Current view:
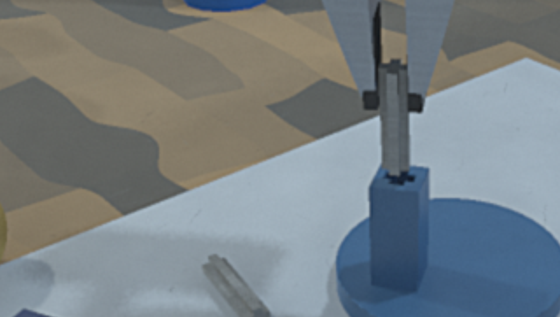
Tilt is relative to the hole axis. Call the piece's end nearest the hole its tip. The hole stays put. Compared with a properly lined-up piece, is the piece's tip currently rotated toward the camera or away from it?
The tip is rotated 7° away from the camera.

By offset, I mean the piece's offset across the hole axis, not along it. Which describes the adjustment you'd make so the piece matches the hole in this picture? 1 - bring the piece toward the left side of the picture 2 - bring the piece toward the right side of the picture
2

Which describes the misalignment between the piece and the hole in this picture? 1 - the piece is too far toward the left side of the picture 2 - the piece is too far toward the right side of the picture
1

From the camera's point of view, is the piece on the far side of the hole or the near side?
The near side

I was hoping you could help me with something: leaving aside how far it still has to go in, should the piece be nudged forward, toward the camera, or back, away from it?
back

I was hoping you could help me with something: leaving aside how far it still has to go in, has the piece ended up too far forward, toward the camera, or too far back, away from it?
forward
